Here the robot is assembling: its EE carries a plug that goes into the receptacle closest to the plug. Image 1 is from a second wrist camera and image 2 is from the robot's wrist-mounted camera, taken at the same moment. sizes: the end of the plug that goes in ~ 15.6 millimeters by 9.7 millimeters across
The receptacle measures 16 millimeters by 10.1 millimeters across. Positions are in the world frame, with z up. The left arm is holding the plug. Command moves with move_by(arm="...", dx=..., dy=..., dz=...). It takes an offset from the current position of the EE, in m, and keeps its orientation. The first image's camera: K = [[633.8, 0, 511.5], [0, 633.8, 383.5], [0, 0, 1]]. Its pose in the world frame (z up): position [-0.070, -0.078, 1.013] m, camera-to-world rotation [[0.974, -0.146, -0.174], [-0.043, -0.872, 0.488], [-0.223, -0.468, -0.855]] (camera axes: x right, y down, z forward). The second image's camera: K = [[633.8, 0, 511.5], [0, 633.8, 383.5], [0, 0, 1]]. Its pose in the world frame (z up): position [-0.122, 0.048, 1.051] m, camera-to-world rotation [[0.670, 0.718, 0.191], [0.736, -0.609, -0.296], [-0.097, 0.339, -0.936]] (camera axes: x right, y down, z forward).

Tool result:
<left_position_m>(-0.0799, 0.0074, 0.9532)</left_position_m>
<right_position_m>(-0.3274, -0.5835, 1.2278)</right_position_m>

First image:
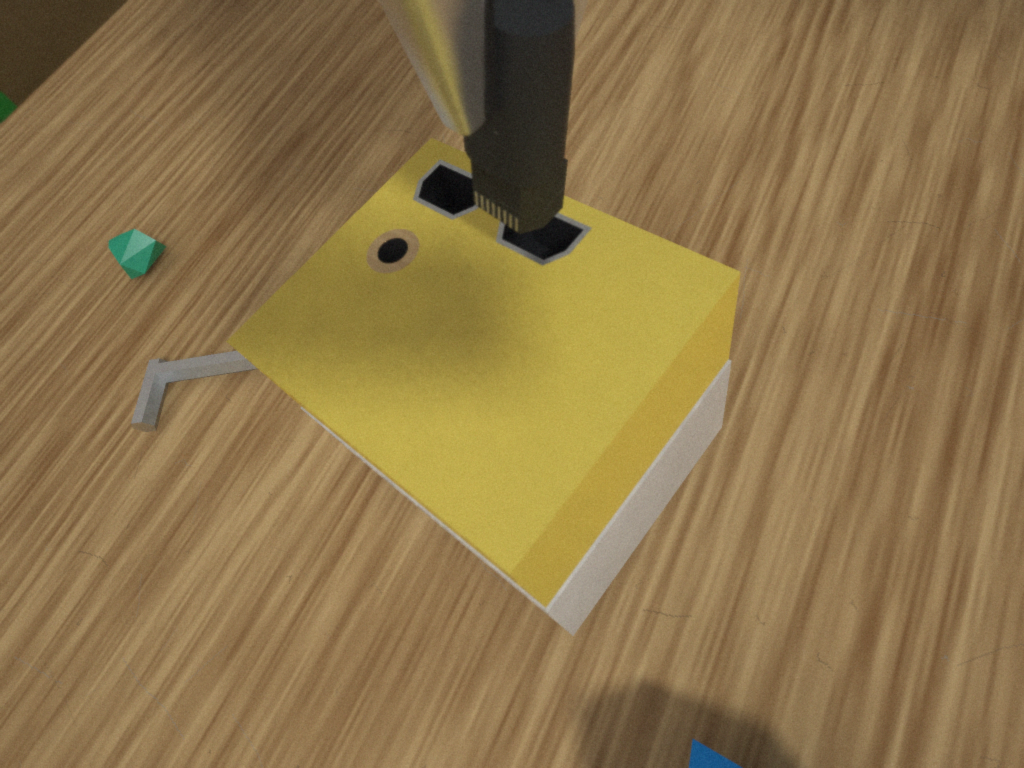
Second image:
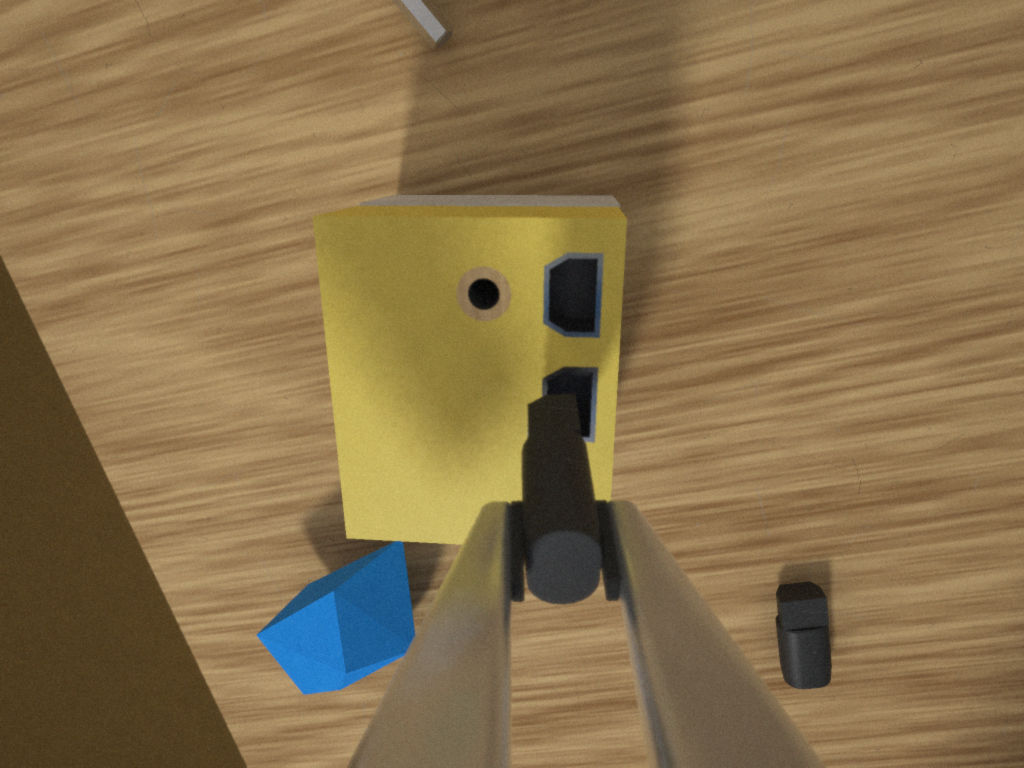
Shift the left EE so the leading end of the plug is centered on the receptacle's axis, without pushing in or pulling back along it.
move_by(arm="left", dx=0.0025, dy=0.0028, dz=0.0000)
